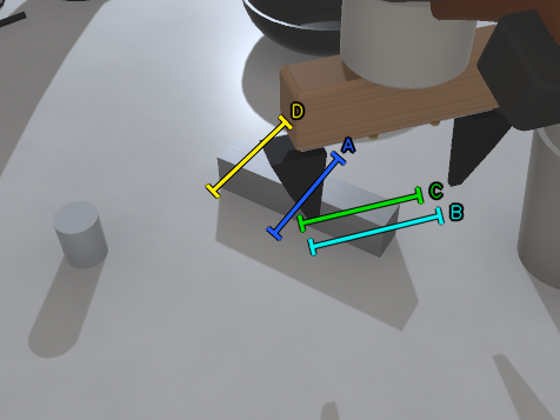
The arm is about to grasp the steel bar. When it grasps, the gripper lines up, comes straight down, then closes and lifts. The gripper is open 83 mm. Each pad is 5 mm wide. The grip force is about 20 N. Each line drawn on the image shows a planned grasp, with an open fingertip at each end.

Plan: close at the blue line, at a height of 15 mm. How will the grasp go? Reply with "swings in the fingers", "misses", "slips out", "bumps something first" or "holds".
holds
